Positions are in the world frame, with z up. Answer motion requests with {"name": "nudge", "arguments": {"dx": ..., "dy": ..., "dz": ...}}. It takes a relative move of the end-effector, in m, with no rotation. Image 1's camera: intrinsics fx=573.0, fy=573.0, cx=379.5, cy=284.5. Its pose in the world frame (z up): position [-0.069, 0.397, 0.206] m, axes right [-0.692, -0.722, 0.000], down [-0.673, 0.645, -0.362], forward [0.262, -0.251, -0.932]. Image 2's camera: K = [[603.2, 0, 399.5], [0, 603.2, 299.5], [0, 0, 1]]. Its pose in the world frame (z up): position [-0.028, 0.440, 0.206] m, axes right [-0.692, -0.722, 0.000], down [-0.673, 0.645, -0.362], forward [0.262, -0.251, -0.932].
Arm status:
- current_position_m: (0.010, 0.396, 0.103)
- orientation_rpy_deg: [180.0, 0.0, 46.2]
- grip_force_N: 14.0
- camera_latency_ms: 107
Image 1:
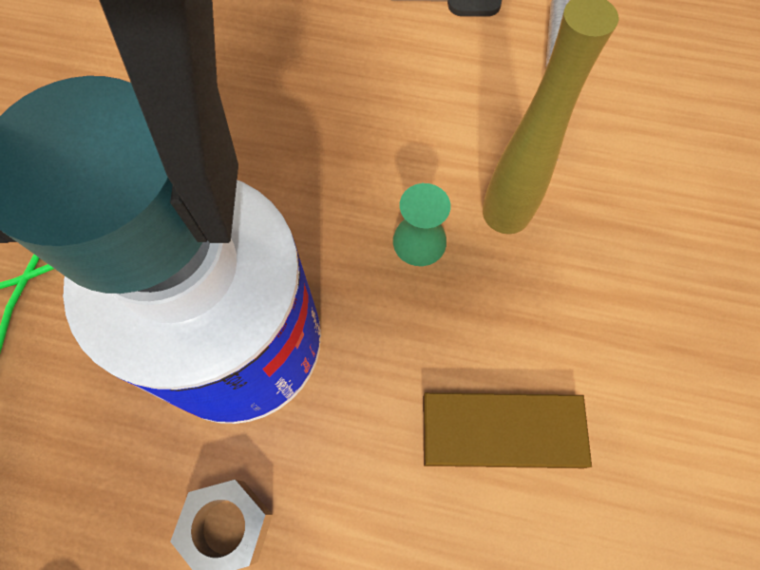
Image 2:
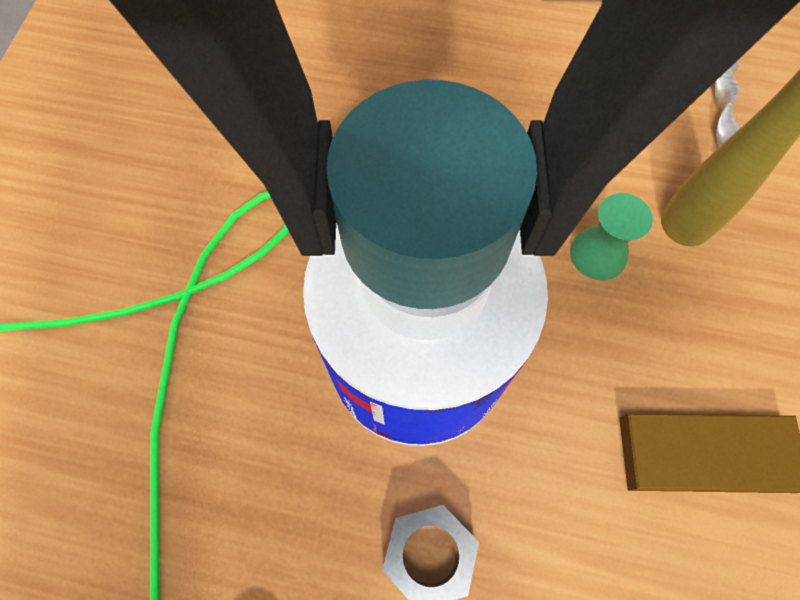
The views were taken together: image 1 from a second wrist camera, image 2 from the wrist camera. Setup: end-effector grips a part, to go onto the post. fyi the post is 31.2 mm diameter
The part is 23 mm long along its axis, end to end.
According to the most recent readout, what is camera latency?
107 ms

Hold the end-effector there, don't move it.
{"name": "nudge", "arguments": {"dx": 0.000, "dy": 0.000, "dz": 0.000}}

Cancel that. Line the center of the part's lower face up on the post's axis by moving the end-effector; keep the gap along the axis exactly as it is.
{"name": "nudge", "arguments": {"dx": 0.000, "dy": -0.001, "dz": 0.000}}
